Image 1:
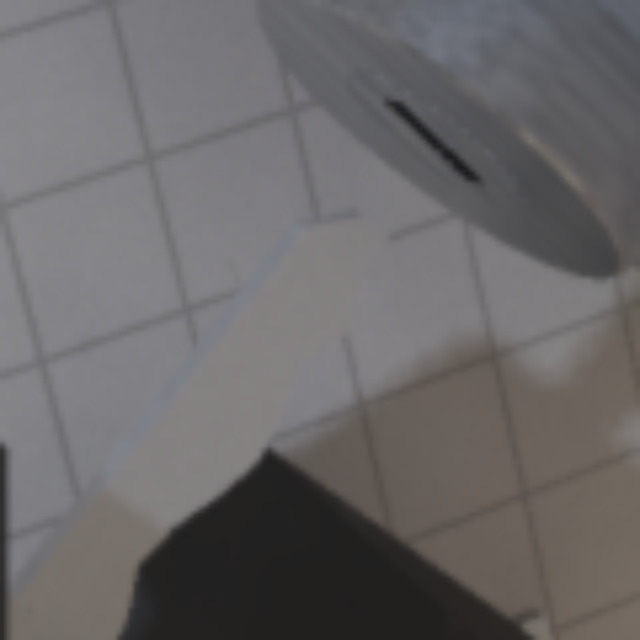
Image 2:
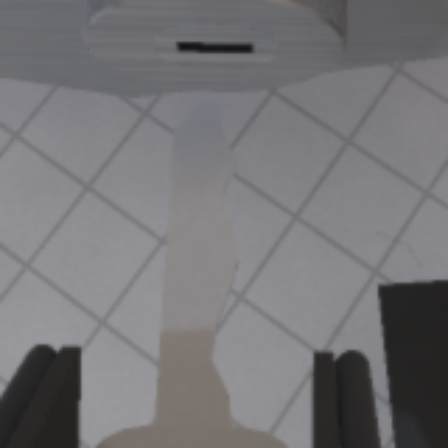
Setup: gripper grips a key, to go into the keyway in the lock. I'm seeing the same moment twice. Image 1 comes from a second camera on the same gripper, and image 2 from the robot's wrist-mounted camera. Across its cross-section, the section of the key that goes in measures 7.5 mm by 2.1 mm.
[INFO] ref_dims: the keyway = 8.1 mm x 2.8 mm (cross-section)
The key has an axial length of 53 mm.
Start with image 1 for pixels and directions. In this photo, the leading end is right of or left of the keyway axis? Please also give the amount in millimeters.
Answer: Right, 0.1 mm

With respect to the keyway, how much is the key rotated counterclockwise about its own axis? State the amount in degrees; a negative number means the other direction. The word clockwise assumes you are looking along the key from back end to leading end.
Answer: 0

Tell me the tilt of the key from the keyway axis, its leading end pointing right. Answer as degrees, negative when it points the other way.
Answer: 0

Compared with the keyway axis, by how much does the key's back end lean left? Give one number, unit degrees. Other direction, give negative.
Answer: 0
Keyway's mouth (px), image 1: [434, 140]
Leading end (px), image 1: [369, 224]
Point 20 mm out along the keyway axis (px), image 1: [235, 395]
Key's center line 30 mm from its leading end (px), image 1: [68, 613]
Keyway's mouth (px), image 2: [215, 47]
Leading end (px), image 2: [212, 106]
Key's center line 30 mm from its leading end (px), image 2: [196, 413]
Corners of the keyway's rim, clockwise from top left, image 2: [176, 41], [253, 43], [253, 53], [178, 51]
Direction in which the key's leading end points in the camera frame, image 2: [0.02, -0.87, 0.49]
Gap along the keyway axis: 6.6 mm
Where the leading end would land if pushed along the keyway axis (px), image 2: [215, 46]
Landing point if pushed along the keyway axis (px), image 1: [435, 140]
